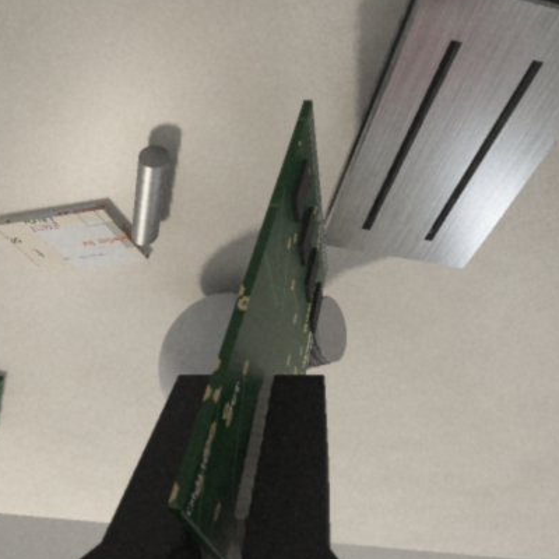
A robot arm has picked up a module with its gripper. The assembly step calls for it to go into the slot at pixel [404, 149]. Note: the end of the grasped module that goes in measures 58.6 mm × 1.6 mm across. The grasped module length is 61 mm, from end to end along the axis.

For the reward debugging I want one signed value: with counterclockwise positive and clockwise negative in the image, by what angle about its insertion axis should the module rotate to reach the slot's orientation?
-16°
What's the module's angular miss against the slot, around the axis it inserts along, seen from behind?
16 degrees counterclockwise
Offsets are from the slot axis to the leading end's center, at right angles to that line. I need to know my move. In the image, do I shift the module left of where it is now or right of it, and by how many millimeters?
Right of it, 18.4 mm
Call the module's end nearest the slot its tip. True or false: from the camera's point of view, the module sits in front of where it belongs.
False
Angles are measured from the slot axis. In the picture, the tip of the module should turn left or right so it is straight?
left
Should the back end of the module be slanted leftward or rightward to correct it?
It should be slanted rightward.
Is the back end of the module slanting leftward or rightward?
It slants leftward.
